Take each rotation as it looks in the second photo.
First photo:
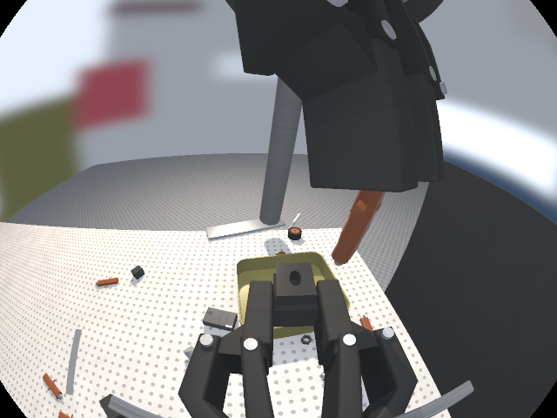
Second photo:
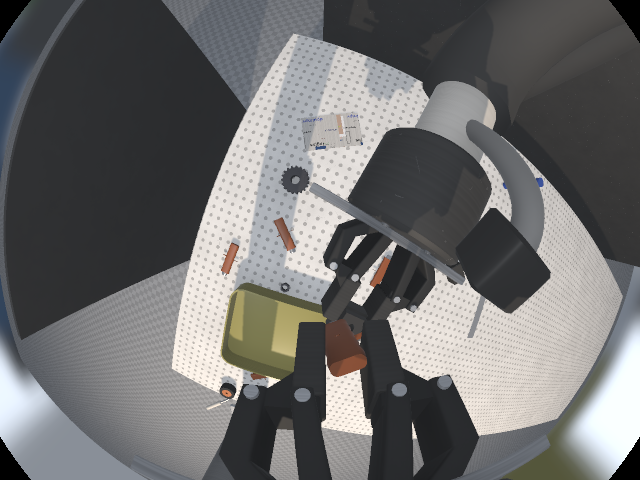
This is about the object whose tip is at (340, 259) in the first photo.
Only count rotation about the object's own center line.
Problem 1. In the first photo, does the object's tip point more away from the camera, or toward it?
Away
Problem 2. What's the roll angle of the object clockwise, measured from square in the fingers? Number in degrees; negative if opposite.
-19
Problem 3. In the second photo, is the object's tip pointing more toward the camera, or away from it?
Away
